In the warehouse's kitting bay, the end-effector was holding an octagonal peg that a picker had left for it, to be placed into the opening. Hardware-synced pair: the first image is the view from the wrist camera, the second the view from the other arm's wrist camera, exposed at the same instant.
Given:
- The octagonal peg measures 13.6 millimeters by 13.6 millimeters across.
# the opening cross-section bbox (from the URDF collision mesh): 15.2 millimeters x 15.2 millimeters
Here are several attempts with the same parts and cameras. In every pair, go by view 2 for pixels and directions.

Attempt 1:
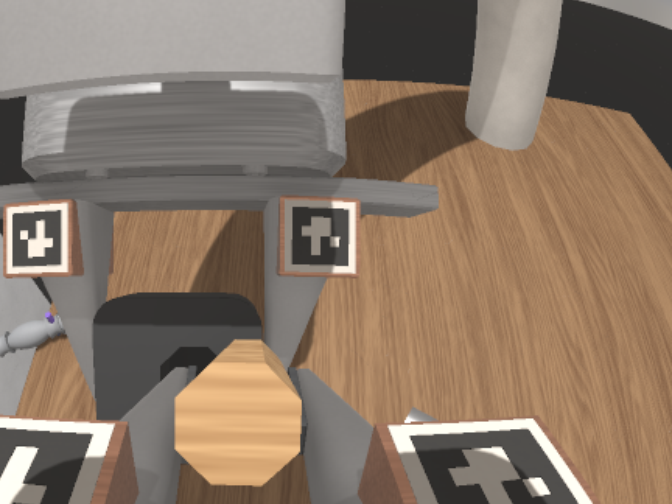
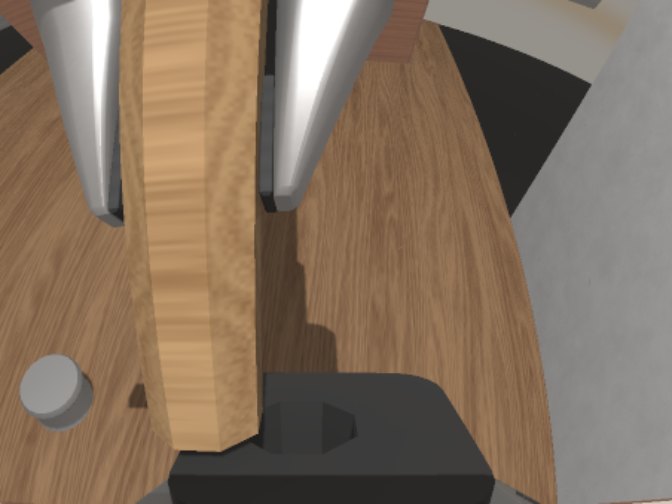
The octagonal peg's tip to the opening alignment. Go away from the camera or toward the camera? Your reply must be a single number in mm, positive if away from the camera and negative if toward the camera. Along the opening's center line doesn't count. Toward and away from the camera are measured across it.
1.0

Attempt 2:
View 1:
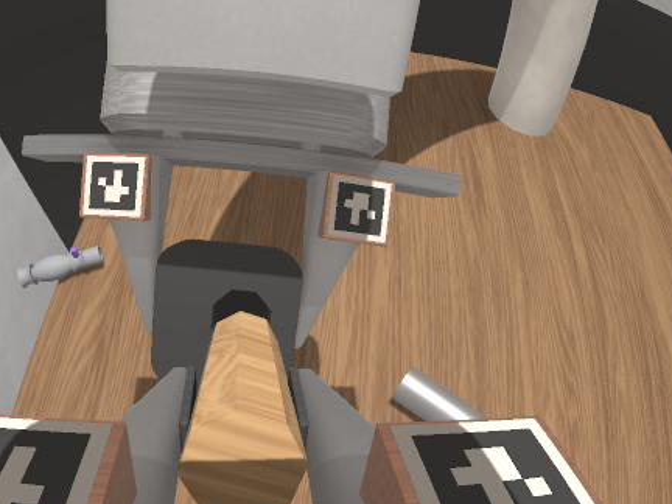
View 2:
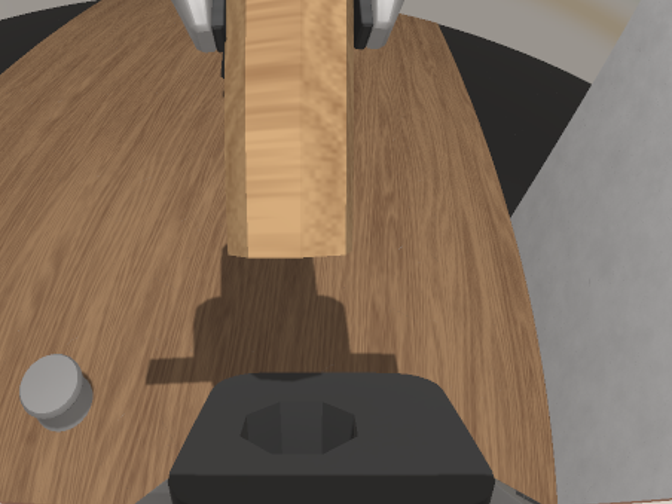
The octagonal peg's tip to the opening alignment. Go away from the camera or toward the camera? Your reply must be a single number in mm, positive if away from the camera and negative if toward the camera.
-0.4
